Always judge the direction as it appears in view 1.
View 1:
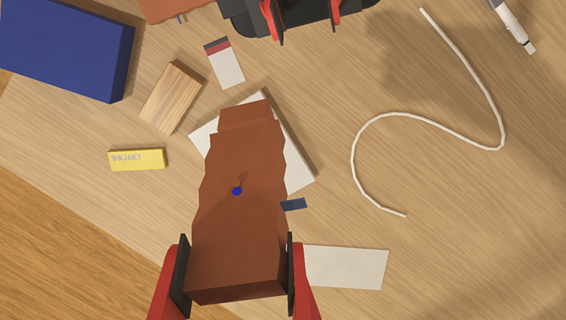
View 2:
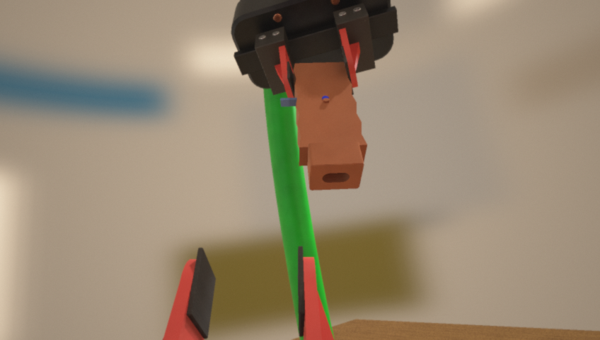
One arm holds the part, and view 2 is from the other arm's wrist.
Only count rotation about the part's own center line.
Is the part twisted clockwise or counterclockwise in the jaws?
counterclockwise

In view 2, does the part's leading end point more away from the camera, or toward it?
toward
